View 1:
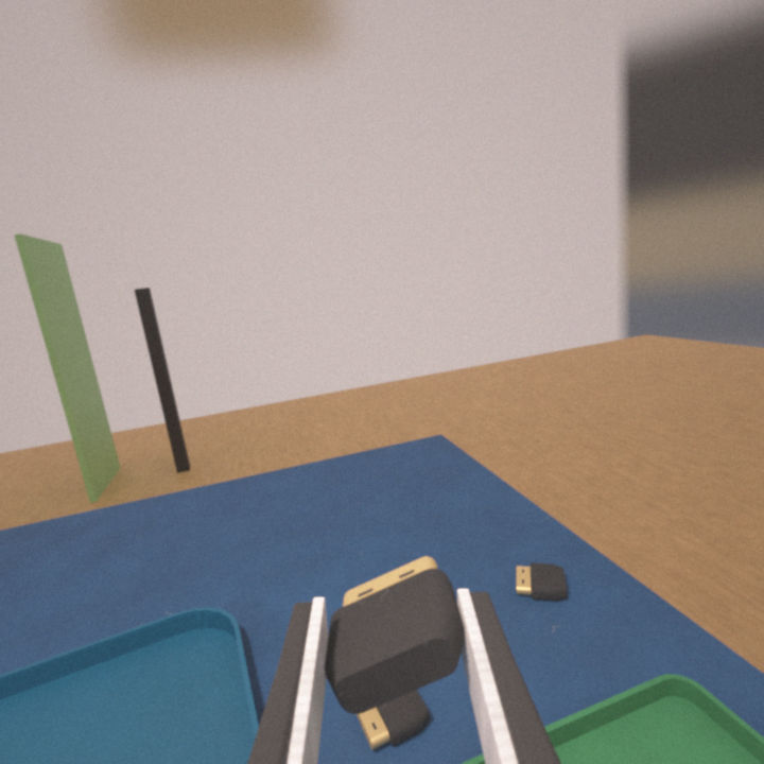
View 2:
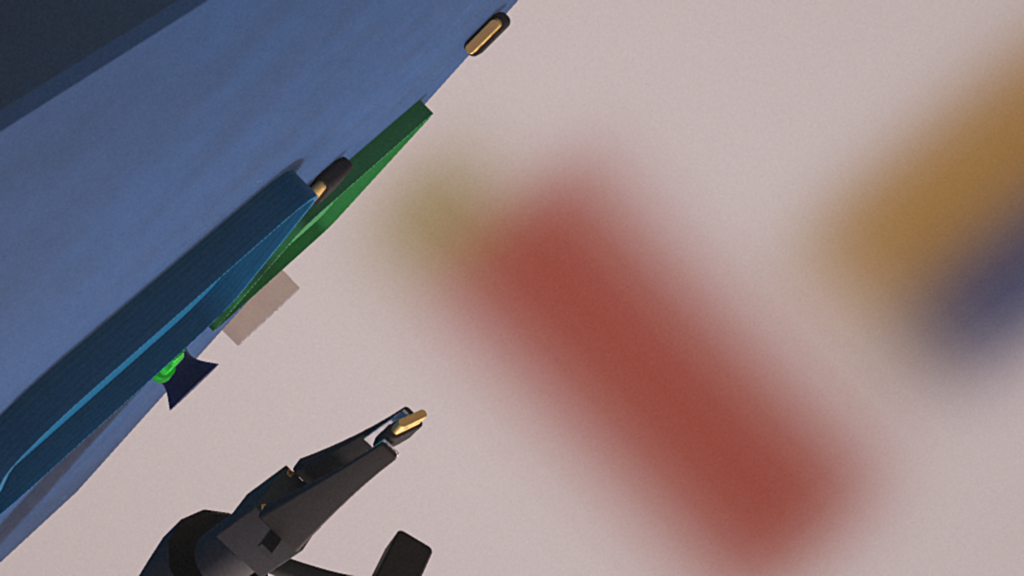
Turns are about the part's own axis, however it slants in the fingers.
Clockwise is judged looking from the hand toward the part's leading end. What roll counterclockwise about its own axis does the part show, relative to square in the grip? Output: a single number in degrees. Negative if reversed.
22
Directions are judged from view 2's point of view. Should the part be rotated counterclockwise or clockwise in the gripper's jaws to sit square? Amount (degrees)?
Counterclockwise, 22 deg
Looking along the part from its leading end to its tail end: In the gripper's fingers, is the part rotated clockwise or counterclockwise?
Clockwise
